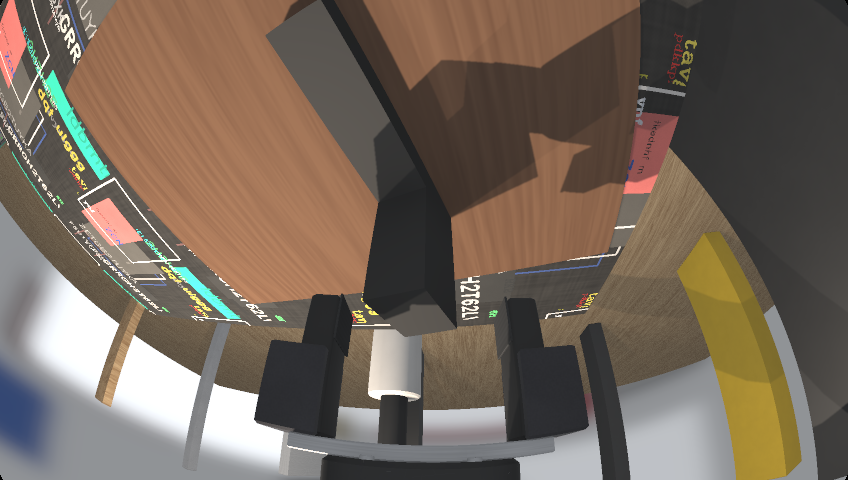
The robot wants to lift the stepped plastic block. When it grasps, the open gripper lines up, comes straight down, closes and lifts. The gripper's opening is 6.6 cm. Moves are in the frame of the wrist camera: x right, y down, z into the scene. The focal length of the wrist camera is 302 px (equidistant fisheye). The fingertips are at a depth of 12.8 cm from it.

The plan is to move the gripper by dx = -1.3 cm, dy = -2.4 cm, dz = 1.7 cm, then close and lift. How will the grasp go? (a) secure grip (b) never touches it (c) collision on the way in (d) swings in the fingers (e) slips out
a

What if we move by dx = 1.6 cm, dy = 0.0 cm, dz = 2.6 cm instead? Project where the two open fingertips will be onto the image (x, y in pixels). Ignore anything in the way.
[391, 296] and [515, 297]

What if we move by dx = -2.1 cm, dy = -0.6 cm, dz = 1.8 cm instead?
[316, 285] and [447, 289]
